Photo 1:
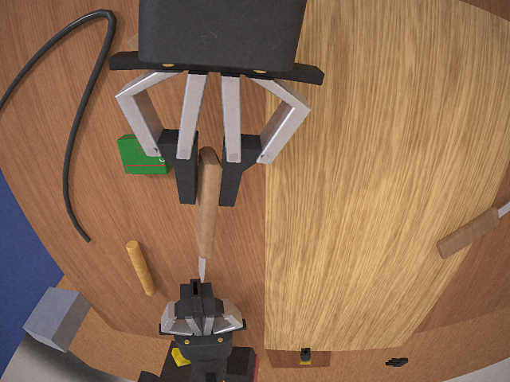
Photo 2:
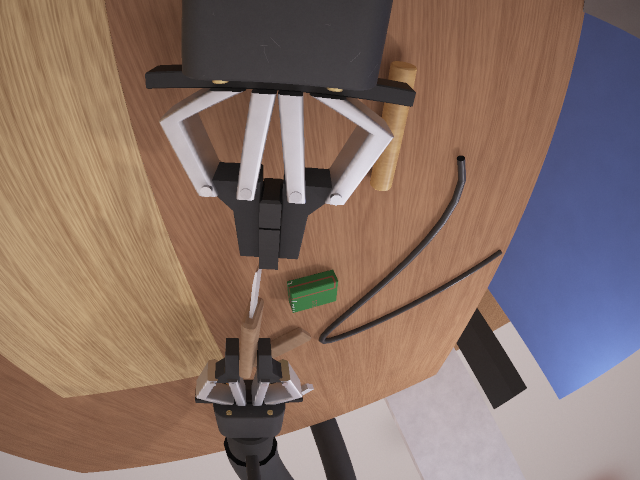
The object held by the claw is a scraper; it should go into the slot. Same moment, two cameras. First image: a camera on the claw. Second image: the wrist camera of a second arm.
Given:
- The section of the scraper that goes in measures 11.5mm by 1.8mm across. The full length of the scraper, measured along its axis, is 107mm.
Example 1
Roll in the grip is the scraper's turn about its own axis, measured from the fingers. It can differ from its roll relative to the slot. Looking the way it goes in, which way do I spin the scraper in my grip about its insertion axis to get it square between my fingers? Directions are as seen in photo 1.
Clockwise
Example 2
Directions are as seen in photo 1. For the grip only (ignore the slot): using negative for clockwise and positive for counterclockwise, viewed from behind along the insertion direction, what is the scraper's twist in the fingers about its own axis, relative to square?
16°
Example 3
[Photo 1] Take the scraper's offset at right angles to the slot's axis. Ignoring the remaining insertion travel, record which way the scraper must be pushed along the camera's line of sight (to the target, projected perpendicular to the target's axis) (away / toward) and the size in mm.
Toward, 2.0 mm
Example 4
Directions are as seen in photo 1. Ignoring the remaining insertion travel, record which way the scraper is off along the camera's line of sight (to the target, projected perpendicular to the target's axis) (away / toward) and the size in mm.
Away, 2.0 mm
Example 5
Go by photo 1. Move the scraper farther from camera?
No
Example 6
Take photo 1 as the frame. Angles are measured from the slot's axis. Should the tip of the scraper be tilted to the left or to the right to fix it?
The tip should be tilted to the right.
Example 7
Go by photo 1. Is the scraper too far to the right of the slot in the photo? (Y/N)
Y
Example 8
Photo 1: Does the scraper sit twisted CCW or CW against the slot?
It sits twisted 10° CCW.
